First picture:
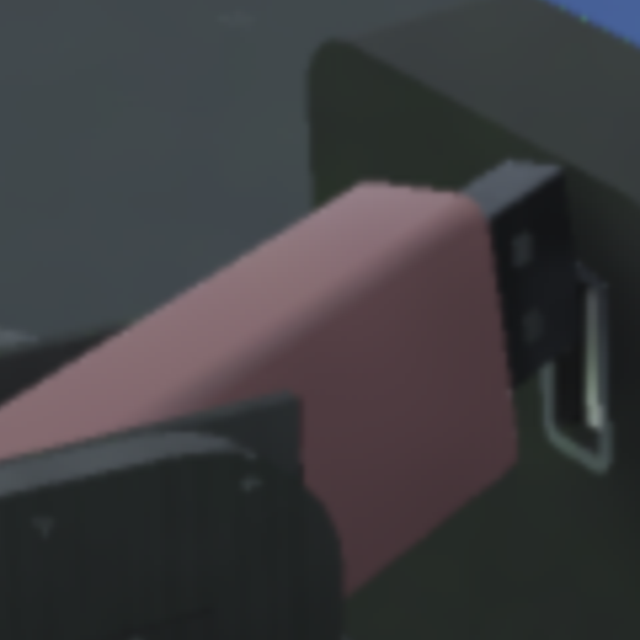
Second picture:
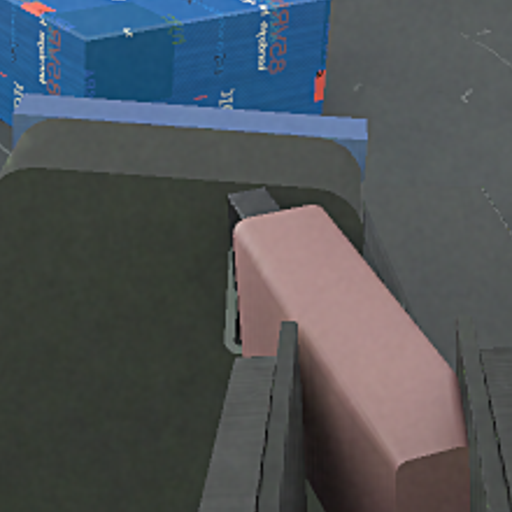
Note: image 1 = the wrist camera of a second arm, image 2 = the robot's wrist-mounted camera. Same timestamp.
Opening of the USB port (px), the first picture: [575, 361]
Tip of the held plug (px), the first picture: [547, 248]
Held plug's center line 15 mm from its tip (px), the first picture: [412, 343]
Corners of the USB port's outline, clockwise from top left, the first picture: [550, 262], [597, 289], [600, 459], [553, 429]
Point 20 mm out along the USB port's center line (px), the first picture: [315, 461]
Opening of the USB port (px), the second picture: [258, 298]
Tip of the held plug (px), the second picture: [249, 238]
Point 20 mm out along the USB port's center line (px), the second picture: [247, 393]
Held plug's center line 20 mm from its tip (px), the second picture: [307, 325]
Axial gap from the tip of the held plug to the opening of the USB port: 1.0 mm
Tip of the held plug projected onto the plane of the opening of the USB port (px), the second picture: [250, 234]
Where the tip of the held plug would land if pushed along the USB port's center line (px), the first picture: [559, 244]
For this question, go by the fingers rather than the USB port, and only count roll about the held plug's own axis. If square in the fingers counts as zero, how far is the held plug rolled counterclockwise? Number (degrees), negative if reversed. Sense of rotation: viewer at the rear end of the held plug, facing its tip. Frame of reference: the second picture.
0
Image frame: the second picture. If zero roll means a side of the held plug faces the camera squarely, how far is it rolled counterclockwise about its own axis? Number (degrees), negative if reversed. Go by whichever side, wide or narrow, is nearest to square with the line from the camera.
-26
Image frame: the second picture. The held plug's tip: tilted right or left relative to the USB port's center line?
Left
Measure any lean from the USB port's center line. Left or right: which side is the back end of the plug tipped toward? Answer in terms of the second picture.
Right
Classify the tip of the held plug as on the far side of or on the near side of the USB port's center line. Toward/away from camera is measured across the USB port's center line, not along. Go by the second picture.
Near side
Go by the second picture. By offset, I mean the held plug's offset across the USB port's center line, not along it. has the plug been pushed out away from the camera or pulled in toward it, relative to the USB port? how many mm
pulled in toward the camera, 7.9 mm
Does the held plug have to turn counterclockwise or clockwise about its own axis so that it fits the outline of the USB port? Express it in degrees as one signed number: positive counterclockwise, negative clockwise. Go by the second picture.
-7
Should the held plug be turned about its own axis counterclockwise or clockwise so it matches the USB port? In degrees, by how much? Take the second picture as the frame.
7° clockwise
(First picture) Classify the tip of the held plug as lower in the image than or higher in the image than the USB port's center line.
Higher
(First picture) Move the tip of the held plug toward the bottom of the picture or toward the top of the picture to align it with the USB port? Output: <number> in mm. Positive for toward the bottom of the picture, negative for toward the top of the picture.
+7.5
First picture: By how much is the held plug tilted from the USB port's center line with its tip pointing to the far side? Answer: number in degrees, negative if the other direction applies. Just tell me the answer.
+17
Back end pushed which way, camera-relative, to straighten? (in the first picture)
Away from the camera.
